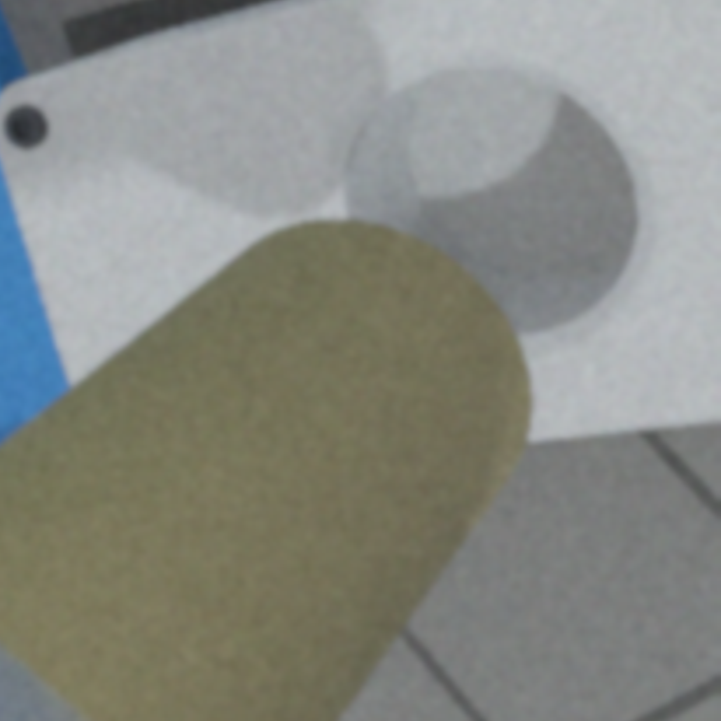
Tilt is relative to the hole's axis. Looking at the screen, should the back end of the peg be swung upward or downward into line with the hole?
upward
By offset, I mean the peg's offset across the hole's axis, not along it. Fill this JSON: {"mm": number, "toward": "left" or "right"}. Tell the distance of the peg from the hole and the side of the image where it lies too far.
{"mm": 1.1, "toward": "right"}
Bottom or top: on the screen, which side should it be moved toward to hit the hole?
top
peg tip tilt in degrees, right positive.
2
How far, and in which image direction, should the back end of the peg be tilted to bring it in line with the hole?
2° to the right
